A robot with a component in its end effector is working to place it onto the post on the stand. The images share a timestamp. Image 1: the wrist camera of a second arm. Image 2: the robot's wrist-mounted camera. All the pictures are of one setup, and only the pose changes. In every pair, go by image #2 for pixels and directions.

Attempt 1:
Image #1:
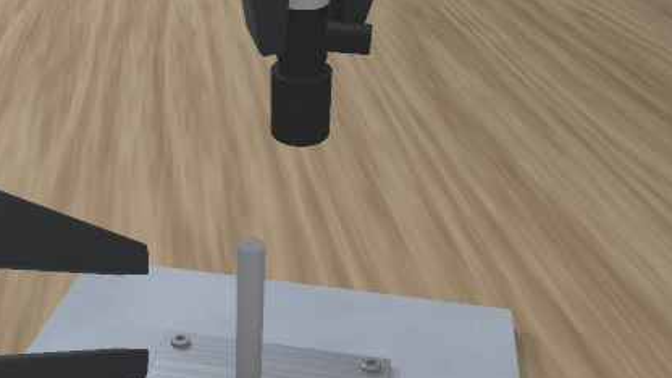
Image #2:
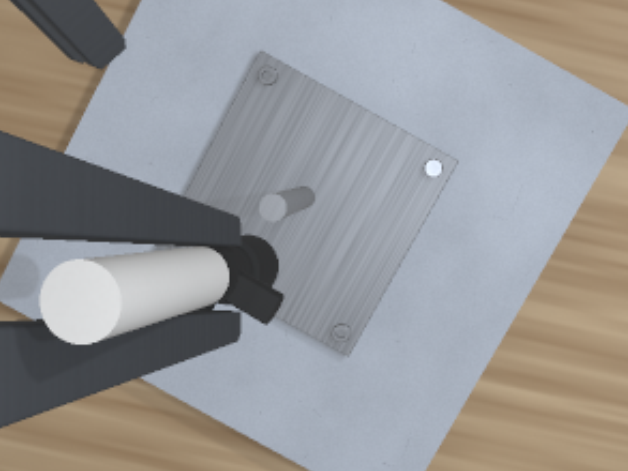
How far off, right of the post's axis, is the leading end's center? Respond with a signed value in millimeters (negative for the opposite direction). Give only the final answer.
-0.4
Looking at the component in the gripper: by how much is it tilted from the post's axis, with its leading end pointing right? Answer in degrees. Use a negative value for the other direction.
4.7
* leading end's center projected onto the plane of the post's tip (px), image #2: (271,251)

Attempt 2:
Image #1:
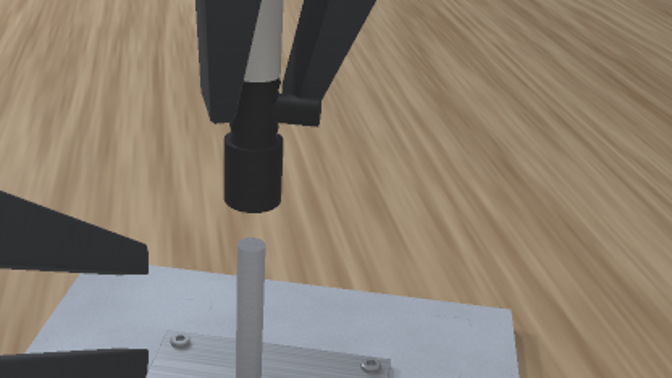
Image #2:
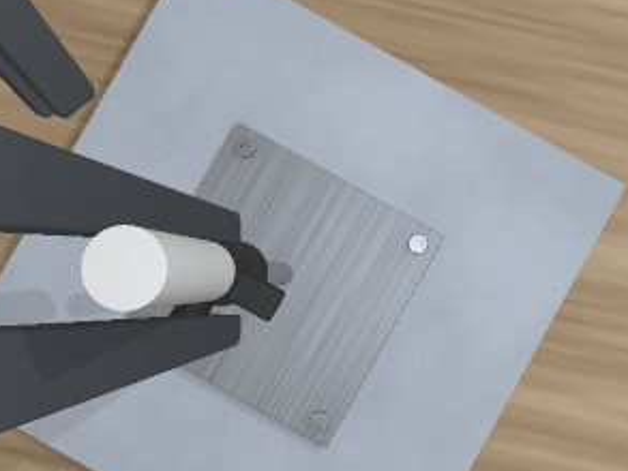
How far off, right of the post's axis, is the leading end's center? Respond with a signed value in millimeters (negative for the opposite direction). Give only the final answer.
0.0
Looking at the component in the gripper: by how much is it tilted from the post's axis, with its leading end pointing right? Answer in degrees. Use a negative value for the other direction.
0.0
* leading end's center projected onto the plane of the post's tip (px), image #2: (247,272)

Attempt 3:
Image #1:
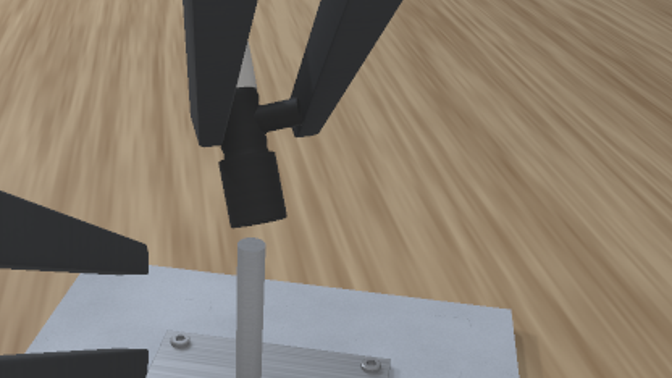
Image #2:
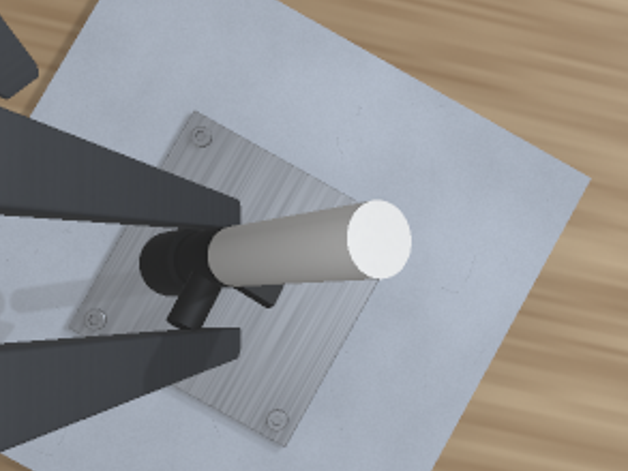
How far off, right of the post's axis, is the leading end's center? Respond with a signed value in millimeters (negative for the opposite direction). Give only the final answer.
-4.7
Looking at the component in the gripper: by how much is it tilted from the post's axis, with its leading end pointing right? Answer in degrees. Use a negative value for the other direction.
-34.0
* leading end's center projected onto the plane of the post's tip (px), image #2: (178,264)

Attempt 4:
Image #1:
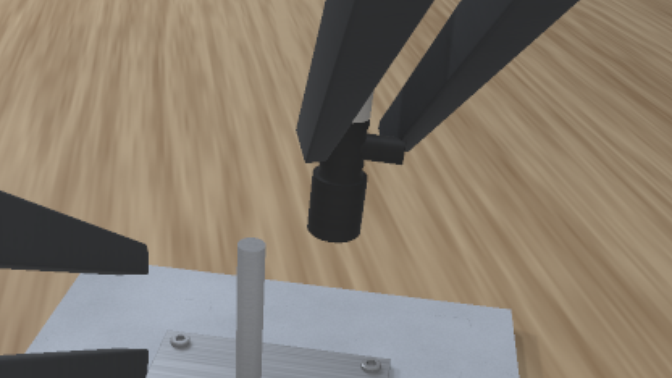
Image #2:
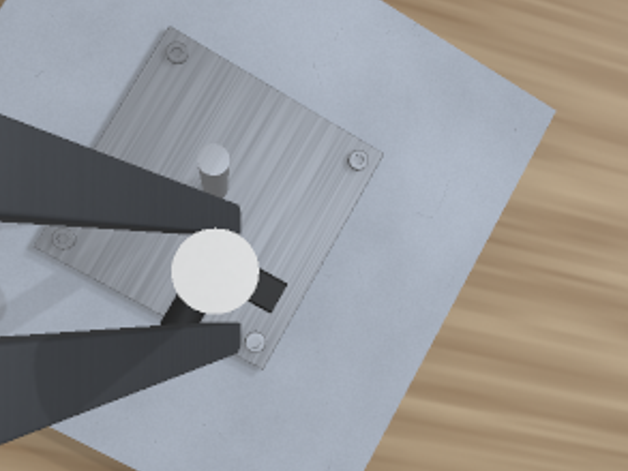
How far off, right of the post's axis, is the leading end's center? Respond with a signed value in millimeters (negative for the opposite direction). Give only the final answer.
0.4
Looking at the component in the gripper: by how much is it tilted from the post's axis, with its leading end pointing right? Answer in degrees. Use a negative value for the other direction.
-0.6
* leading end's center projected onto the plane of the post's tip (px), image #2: (214,260)
